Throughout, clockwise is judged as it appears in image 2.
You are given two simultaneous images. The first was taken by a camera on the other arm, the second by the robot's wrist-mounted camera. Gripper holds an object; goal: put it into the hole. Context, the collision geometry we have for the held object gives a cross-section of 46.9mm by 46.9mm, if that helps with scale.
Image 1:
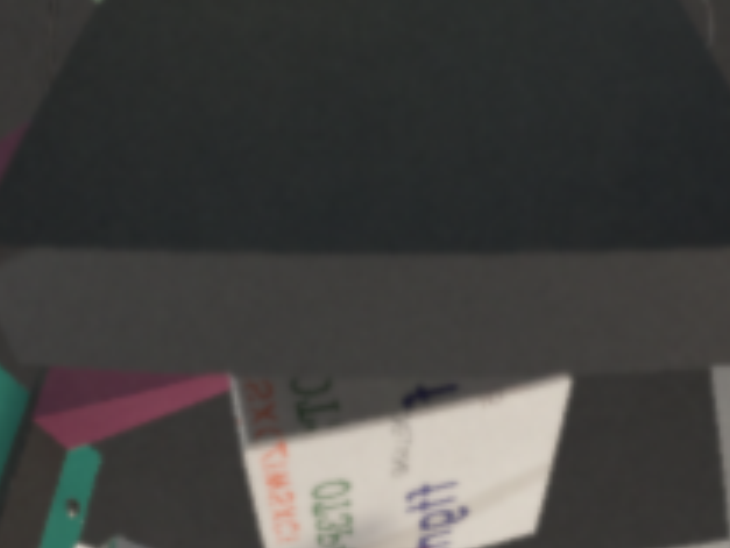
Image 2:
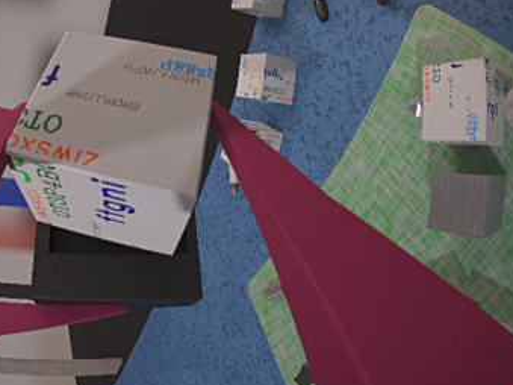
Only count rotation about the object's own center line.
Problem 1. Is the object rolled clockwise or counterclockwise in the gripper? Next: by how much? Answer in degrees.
clockwise, 15°
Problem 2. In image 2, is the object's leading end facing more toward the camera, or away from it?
away
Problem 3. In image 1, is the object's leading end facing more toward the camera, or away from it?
toward
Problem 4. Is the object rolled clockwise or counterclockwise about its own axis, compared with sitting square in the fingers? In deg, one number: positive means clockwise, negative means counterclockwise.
15
